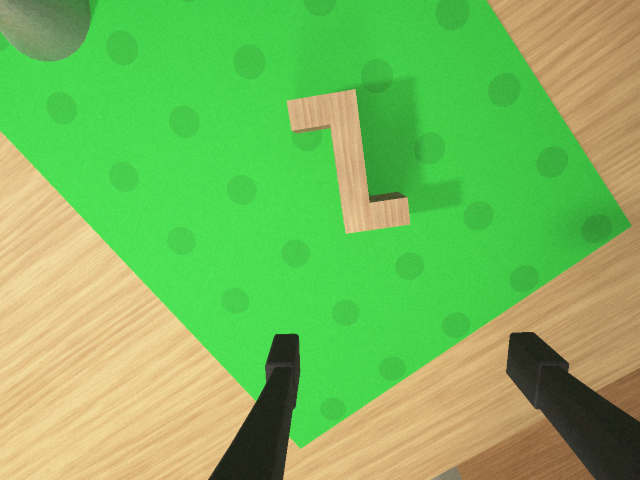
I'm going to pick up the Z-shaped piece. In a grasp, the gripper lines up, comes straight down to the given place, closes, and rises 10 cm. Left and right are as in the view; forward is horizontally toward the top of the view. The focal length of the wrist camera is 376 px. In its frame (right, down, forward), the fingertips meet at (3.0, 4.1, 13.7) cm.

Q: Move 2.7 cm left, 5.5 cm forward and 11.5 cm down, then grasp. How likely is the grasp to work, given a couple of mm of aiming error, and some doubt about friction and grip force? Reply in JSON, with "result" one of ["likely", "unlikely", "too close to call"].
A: {"result": "too close to call"}
